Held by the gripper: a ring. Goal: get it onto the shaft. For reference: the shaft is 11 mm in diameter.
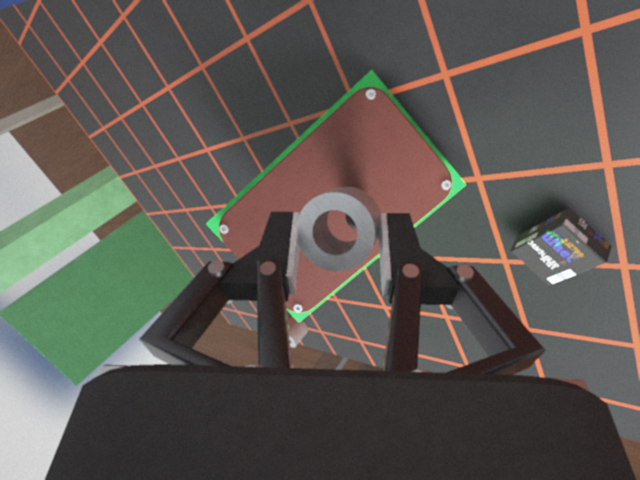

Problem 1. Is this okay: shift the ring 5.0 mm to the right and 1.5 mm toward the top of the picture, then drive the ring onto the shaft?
No. Swing the ring's back end 11° to the right, pivoting on its leading end. Then make that move, and guide it straight on.
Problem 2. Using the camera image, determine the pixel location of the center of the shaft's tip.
(360, 216)
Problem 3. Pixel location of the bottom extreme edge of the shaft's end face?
(360, 227)
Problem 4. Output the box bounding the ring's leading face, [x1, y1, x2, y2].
[313, 186, 382, 255]
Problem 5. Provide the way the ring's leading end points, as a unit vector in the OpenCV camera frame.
[0.25, -0.21, 0.95]
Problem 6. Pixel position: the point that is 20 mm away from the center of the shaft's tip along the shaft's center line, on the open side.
(363, 225)
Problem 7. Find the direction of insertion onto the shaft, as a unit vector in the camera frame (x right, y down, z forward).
[0.05, -0.21, 0.98]
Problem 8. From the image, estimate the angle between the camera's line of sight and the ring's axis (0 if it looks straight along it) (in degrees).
14
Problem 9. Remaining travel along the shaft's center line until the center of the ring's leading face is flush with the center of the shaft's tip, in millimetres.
Can't tell exactly from nearly end-on: about 0 to 7 mm. A look from the side would settle it.
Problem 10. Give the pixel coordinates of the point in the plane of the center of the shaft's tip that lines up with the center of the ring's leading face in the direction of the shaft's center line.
(346, 220)
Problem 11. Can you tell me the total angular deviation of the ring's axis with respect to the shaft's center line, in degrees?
11
